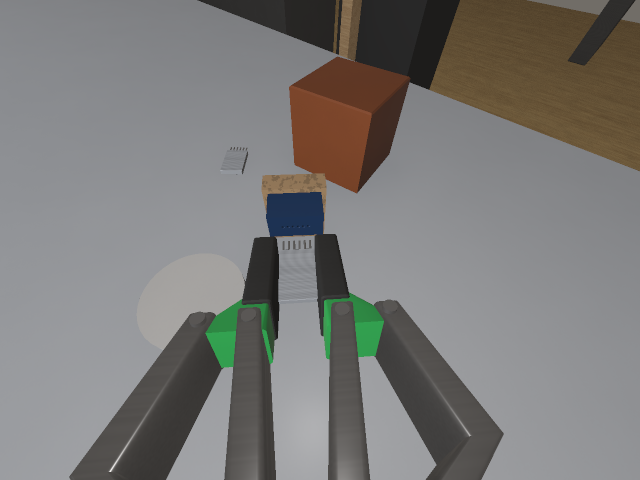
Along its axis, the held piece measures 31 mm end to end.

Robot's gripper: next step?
It's lined up and straight, so push it straight in.

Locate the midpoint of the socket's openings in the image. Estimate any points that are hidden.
(296, 226)

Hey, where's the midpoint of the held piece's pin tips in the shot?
(296, 241)

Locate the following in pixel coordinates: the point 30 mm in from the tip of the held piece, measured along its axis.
(298, 299)

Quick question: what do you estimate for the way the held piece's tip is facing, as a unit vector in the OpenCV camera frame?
[-0.07, -0.81, 0.58]

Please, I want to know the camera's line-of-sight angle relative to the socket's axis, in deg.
51.2 degrees

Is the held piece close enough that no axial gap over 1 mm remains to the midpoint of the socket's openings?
No

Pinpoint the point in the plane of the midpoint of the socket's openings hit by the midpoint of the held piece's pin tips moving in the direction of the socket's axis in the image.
(296, 226)

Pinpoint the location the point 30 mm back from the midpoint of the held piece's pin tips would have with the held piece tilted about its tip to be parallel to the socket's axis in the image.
(298, 299)
